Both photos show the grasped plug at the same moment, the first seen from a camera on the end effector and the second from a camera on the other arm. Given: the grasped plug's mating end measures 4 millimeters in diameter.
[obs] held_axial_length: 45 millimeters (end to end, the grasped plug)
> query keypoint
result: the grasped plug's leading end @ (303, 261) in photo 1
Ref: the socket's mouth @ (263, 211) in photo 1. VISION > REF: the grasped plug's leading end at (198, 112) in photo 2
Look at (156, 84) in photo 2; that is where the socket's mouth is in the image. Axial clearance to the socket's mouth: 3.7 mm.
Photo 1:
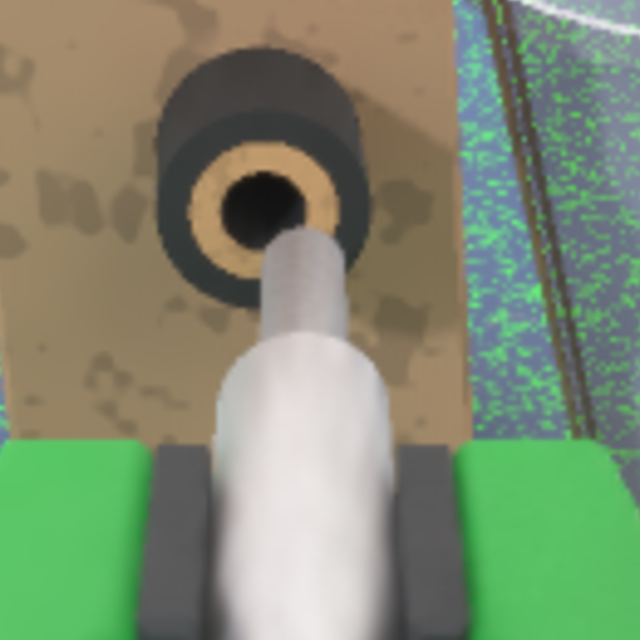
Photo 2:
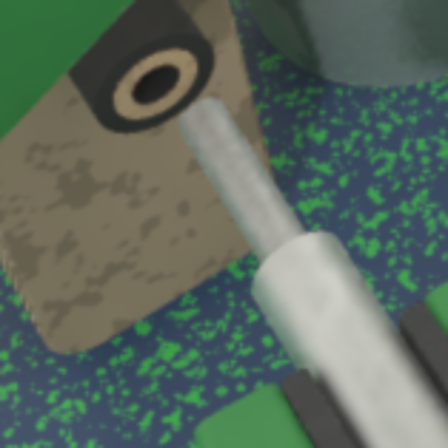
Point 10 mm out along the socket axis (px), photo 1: (269, 291)
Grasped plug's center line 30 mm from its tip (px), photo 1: (303, 535)
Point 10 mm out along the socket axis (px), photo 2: (211, 166)
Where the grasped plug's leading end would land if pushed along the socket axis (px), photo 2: (177, 82)
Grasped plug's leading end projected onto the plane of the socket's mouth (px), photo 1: (300, 233)
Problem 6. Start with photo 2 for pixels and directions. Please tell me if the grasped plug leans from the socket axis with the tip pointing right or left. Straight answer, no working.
Right
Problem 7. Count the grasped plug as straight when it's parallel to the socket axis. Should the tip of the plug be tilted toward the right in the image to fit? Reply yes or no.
no
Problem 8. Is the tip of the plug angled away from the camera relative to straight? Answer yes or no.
yes
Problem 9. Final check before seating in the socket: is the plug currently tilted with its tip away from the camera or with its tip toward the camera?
It is tilted with its tip 2.2° away from the camera.
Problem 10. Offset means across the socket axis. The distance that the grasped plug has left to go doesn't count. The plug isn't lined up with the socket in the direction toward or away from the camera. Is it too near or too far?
Too far
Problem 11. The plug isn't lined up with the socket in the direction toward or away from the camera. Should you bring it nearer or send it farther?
Nearer
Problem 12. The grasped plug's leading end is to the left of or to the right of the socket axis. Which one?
Right
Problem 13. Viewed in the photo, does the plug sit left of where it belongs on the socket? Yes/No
No
